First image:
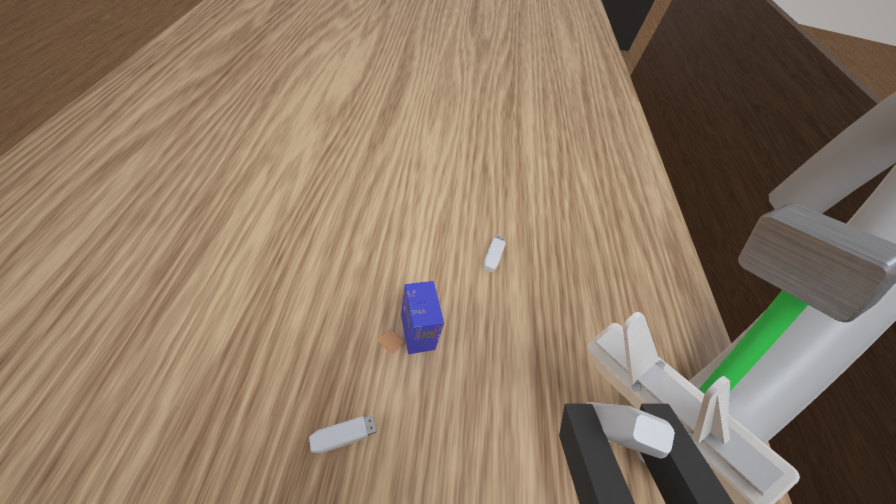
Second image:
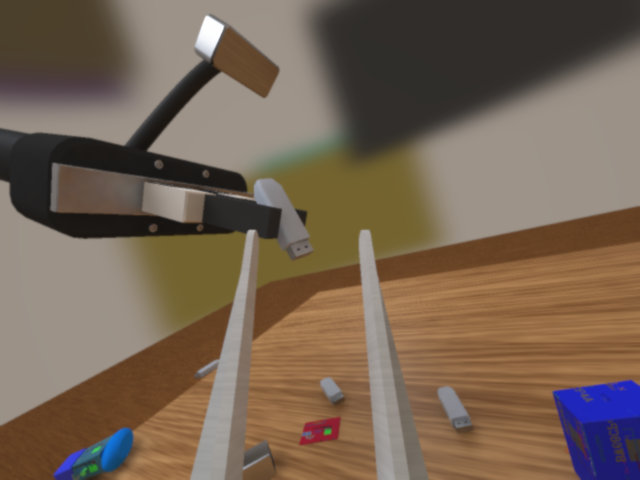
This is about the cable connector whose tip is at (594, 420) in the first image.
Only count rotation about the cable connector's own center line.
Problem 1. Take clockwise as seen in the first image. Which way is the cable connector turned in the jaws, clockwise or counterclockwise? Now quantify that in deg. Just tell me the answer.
clockwise, 21.7 deg
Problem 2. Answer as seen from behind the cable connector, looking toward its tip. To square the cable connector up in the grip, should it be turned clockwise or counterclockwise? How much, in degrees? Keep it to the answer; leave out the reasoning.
counterclockwise, 21.7 deg
